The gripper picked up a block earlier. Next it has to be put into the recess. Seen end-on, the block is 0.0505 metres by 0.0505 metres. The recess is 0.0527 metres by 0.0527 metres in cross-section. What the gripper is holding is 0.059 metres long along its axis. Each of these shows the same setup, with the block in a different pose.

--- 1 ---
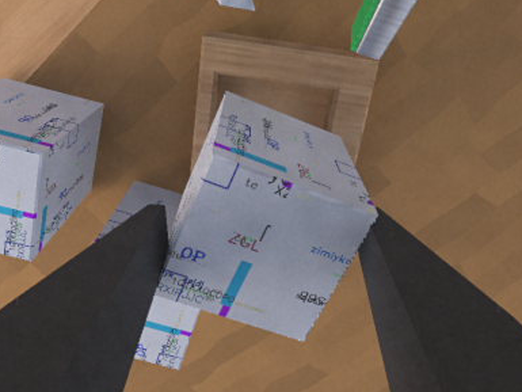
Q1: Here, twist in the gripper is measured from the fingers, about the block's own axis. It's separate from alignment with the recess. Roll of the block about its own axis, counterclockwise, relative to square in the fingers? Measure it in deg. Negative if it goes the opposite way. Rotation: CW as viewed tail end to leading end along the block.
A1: -24

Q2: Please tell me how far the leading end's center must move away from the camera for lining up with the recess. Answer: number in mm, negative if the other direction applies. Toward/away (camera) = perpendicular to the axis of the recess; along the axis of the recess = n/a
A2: -4

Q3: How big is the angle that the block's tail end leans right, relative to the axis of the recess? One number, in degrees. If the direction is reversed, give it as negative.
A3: 3

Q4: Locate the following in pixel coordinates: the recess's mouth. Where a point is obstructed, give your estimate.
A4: (268, 137)

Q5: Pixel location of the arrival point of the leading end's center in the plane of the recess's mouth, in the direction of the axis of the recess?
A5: (261, 145)

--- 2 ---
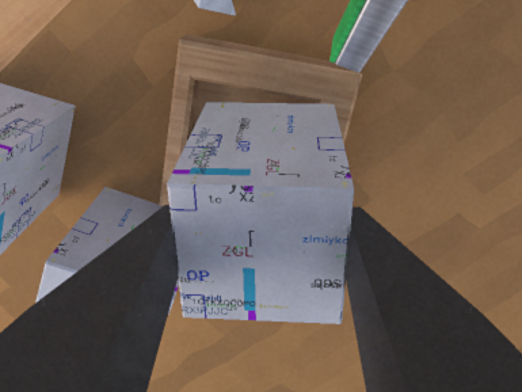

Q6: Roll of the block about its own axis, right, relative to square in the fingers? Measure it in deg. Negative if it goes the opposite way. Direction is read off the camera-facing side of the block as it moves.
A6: 0

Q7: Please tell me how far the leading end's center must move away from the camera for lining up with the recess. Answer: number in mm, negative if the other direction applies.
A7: 2

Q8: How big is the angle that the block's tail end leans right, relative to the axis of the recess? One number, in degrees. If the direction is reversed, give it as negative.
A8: -1

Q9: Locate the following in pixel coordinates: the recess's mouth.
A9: (244, 148)

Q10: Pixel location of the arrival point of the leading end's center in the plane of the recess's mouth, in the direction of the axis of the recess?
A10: (270, 147)
